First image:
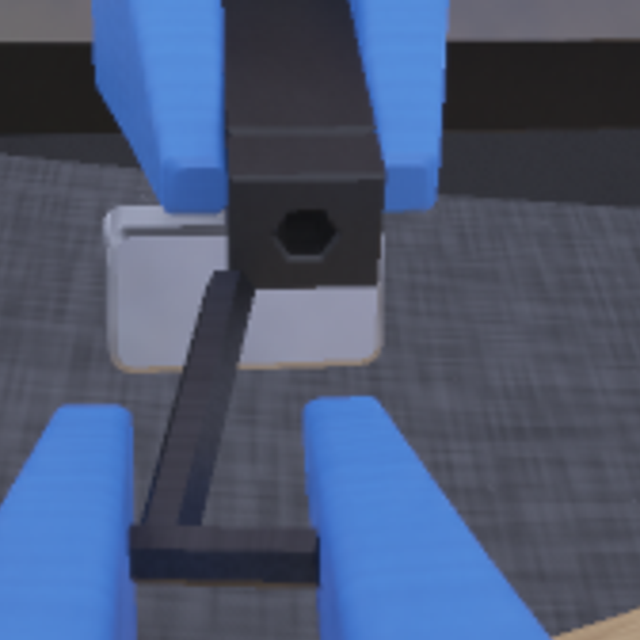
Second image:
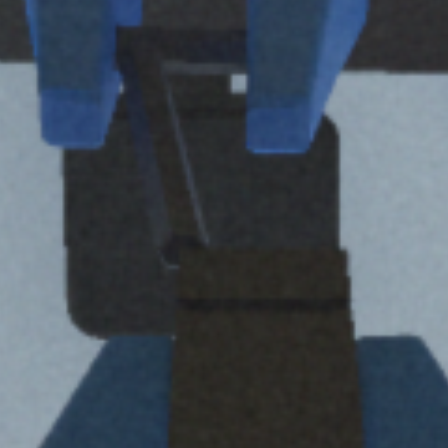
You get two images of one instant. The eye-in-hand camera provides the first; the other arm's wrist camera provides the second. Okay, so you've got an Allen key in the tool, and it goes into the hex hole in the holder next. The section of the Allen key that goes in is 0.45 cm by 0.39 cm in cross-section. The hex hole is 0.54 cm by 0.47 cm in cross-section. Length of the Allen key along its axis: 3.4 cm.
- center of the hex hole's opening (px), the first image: (306, 236)
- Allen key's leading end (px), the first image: (231, 286)
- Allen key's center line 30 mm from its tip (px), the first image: (166, 538)
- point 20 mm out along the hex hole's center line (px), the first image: (326, 395)
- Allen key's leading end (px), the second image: (183, 251)
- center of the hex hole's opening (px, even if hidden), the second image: (264, 302)
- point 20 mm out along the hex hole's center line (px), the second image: (263, 157)
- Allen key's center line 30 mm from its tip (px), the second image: (139, 57)
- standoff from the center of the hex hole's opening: 0.5 mm
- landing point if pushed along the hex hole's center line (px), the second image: (183, 255)
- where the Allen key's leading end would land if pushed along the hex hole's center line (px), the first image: (231, 282)

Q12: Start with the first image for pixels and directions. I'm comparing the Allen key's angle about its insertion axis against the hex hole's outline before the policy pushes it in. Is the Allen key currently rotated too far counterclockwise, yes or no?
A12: Yes.

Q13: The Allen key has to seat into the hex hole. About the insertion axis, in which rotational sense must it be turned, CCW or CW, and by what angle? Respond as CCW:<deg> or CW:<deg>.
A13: CW:9

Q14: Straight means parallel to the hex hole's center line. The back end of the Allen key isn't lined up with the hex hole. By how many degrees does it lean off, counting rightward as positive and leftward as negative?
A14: -11°

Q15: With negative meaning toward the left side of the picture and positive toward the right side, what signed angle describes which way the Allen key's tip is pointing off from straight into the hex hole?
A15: +11°

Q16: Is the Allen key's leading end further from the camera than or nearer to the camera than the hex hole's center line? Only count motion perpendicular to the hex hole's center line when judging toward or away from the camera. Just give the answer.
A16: further

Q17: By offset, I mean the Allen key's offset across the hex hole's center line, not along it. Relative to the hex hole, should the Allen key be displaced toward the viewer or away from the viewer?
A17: Toward the viewer

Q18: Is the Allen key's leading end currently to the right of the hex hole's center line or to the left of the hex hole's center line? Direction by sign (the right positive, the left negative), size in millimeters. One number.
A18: -6.8

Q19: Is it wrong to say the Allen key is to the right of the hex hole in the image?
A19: Yes

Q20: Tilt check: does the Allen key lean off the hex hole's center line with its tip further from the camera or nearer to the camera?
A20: further

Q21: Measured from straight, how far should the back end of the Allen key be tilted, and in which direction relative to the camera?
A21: 2°, away from the camera

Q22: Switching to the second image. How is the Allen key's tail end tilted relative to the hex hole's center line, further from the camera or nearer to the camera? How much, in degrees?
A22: further, 1°
